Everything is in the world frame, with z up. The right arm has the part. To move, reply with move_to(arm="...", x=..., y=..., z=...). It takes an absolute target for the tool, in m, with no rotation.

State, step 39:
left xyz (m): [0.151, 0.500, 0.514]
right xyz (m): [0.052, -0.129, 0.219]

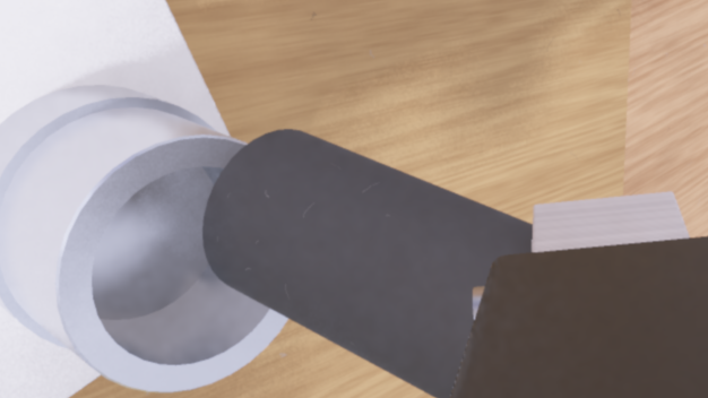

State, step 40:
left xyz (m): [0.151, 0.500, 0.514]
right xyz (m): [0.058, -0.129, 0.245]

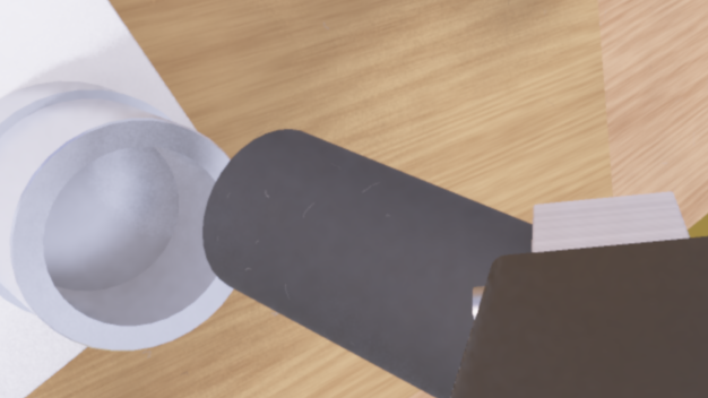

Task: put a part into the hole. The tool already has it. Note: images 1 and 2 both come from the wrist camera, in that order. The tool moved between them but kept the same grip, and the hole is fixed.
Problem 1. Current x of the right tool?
0.058

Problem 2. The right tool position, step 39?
[0.052, -0.129, 0.219]

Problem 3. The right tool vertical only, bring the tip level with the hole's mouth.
move_to(arm="right", x=0.058, y=-0.129, z=0.214)
